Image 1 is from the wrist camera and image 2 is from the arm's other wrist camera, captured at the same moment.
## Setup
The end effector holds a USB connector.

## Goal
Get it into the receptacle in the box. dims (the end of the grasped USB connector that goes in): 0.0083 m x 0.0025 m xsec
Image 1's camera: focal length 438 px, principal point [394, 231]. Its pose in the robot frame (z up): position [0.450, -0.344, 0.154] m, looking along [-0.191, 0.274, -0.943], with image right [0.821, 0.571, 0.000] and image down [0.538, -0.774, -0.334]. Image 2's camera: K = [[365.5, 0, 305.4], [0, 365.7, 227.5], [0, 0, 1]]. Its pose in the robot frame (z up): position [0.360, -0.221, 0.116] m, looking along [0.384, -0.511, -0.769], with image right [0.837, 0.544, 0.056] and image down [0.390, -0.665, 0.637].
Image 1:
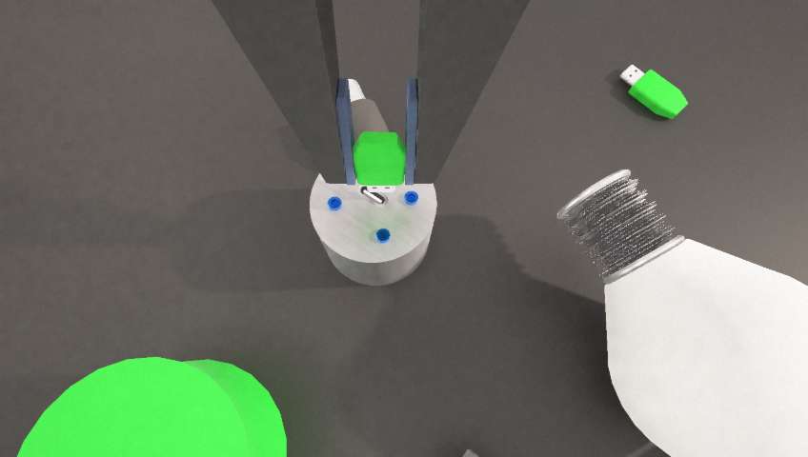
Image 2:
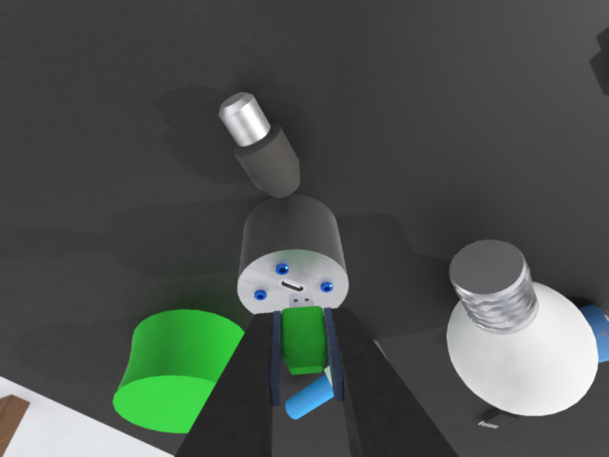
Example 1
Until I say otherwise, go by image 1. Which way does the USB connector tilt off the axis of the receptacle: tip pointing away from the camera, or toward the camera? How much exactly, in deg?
Toward, 1°

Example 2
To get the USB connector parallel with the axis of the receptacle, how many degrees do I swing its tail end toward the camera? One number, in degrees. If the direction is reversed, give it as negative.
1

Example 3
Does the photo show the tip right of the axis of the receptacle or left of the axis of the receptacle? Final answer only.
Right

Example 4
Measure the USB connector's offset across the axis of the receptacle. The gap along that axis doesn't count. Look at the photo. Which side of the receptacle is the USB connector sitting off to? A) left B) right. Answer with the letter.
B

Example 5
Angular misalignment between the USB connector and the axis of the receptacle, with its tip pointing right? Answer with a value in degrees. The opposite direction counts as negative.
-1

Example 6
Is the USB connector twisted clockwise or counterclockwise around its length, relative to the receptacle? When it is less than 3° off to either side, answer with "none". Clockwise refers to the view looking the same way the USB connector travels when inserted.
Counterclockwise
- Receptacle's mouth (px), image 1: [372, 195]
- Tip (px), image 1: [381, 188]
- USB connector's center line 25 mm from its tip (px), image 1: [379, 143]
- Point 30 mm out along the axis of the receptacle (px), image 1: [366, 144]
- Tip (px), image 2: [300, 295]
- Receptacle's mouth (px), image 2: [292, 286]
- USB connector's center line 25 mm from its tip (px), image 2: [305, 362]
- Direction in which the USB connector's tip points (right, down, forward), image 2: [-0.06, -0.62, 0.78]
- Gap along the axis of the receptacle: 4.3 mm
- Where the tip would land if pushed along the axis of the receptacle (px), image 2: [300, 285]
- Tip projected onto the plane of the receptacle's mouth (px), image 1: [381, 194]
